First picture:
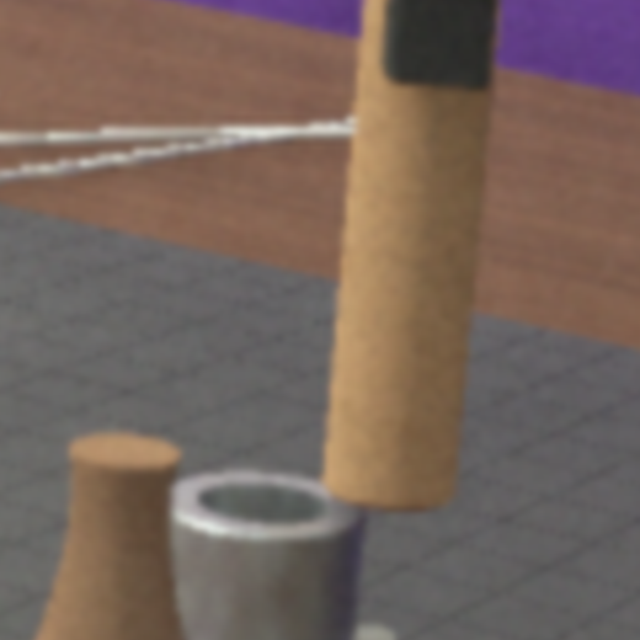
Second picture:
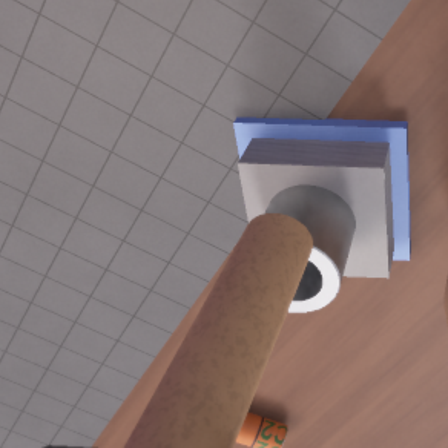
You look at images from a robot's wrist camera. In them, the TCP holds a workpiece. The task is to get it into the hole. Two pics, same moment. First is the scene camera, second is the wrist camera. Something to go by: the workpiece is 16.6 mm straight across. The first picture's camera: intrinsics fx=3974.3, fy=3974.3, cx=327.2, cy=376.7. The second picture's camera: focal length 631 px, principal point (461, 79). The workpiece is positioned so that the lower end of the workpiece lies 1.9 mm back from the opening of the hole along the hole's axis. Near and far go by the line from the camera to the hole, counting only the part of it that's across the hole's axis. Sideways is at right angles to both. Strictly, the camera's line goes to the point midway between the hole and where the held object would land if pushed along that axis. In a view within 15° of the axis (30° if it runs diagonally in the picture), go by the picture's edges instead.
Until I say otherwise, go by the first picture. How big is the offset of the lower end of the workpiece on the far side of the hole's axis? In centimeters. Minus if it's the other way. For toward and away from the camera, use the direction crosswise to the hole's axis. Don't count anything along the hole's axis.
0.2
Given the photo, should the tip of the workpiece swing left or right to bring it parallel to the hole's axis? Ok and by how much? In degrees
0°
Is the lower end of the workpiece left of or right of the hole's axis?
right
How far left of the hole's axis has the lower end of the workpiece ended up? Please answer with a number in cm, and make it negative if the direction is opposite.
-1.5
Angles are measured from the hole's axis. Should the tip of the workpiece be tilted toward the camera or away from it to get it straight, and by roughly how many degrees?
Away from the camera, 2°
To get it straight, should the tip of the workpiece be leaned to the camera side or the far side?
Lean it 2° to the far side.
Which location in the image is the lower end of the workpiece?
(388, 495)
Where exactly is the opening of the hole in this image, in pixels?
(264, 503)
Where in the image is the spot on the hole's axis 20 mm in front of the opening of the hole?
(277, 348)
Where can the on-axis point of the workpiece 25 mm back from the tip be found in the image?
(406, 300)
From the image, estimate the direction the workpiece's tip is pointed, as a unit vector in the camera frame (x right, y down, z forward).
[-0.08, 0.97, 0.23]
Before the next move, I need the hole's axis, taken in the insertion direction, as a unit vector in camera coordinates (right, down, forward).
[-0.08, 0.96, 0.27]
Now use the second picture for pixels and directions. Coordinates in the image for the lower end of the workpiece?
(280, 237)
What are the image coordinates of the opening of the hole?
(290, 278)
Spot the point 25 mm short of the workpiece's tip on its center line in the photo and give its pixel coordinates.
(240, 320)
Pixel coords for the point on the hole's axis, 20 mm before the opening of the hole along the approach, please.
(266, 343)
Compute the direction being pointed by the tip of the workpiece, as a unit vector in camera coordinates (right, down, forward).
[0.07, -0.47, 0.88]
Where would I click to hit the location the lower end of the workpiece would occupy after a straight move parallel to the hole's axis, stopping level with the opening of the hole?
(282, 232)
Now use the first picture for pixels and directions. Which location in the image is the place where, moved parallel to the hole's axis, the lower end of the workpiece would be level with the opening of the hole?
(387, 509)
